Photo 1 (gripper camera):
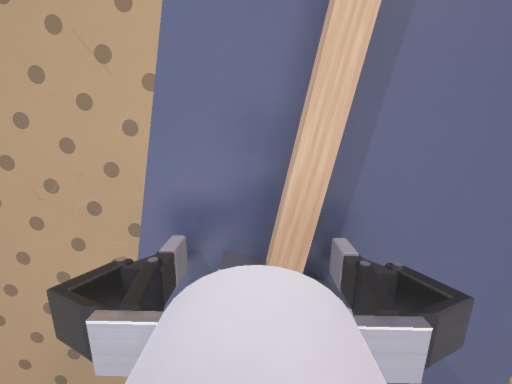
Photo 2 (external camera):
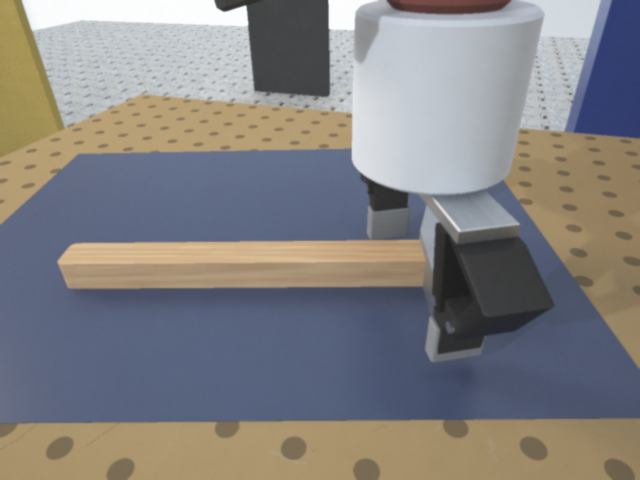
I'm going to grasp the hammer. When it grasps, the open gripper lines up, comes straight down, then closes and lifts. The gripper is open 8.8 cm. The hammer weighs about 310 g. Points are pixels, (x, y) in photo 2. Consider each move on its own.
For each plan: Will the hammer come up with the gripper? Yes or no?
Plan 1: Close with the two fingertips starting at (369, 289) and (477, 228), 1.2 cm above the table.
Yes
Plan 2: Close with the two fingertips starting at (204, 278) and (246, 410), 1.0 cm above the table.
No
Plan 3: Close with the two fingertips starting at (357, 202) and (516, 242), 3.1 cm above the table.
No
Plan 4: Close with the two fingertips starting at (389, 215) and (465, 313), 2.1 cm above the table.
No
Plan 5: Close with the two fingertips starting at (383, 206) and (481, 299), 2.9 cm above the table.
No
